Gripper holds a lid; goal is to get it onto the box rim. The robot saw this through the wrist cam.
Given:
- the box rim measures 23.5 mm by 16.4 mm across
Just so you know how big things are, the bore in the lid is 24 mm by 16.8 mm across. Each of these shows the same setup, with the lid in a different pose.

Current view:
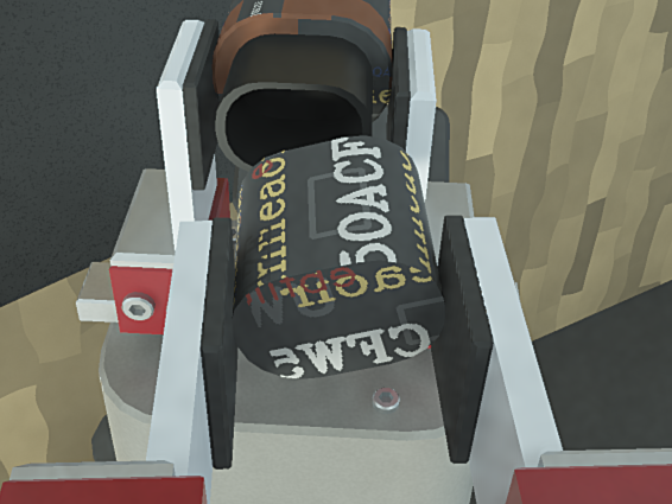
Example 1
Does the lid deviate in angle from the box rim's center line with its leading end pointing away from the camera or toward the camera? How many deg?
Toward, 4°
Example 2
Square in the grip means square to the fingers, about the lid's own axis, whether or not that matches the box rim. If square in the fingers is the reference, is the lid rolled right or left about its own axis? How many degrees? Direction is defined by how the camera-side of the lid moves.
Left, 15°
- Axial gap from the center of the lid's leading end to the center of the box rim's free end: 9 mm

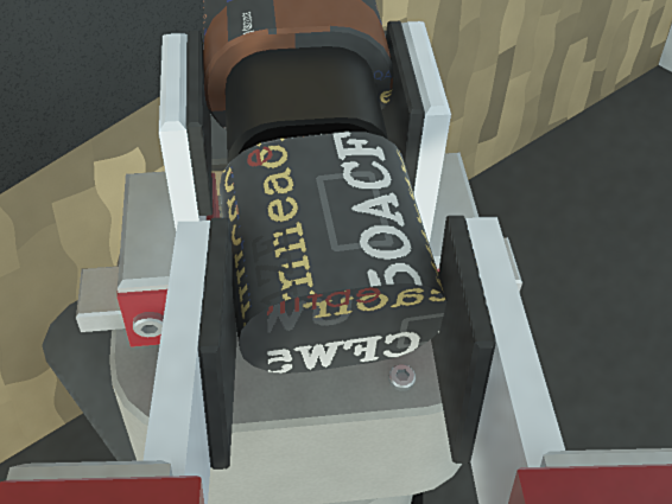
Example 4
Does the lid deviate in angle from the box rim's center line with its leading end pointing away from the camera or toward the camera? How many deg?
Toward, 6°
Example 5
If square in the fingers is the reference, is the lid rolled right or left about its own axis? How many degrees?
Right, 1°
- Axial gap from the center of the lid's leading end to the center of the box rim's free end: 4 mm

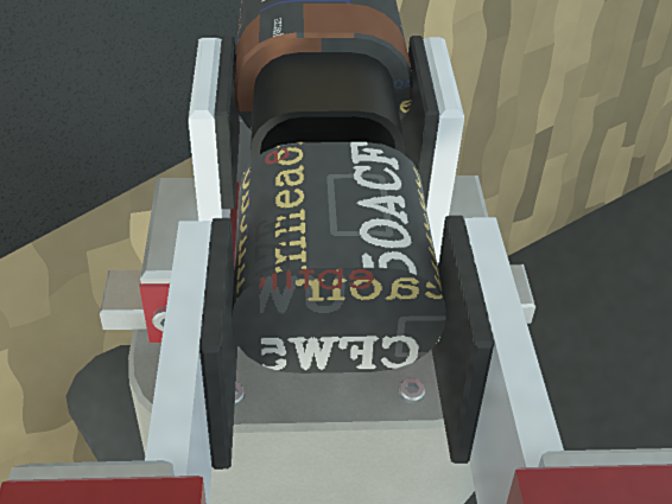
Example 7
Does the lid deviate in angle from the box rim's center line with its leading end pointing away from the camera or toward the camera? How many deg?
0°
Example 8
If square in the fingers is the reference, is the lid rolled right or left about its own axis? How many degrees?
0°
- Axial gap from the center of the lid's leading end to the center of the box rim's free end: 9 mm
